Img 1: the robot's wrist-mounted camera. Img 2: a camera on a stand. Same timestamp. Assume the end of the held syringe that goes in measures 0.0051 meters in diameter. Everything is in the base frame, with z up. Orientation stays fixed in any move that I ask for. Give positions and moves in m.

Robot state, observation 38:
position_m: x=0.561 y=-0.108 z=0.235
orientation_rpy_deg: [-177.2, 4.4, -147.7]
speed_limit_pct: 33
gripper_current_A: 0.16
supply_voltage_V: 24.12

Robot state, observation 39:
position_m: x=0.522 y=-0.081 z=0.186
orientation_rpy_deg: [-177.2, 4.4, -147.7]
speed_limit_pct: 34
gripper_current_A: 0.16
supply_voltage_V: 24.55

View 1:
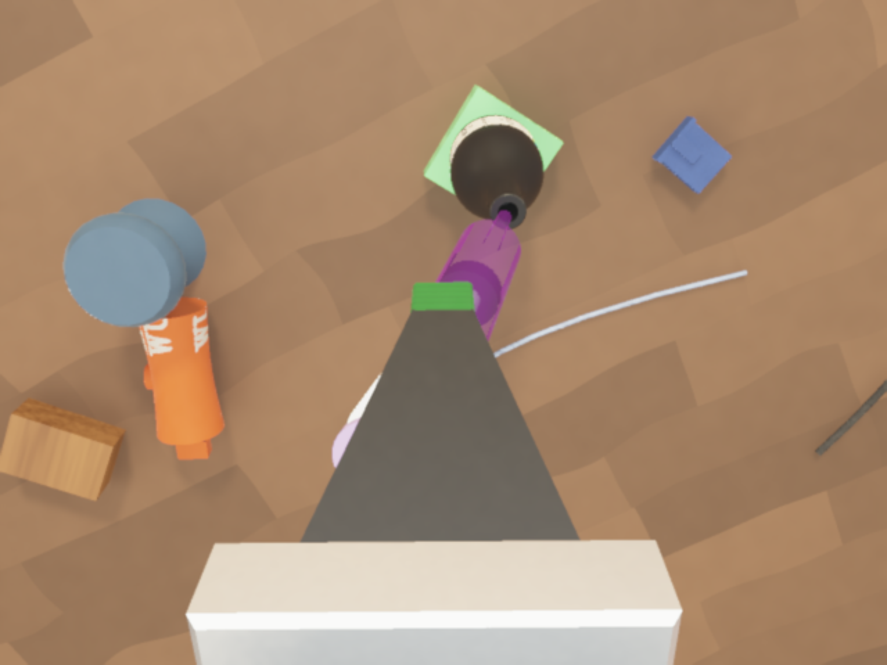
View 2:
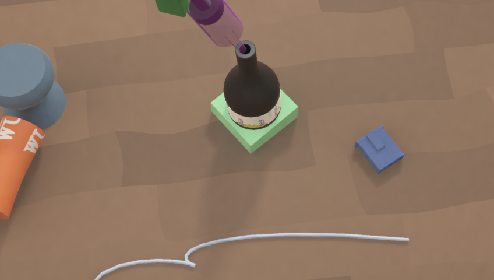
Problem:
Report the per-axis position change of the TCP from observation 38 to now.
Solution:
x=-0.039 y=0.027 z=-0.049
